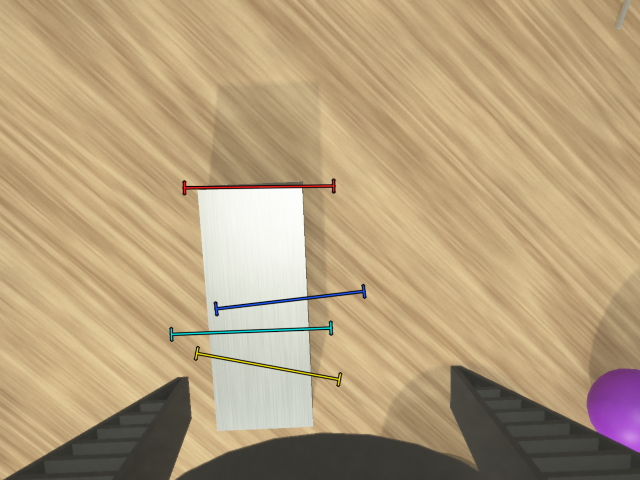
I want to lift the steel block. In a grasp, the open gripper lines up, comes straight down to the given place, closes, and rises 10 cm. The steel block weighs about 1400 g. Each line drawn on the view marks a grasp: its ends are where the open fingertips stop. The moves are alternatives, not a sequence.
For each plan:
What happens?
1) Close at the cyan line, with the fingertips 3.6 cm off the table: The fingers miss it, and close on air.
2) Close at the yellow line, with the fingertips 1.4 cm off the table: It swings in the fingers, since they grip too far from its center of mass.
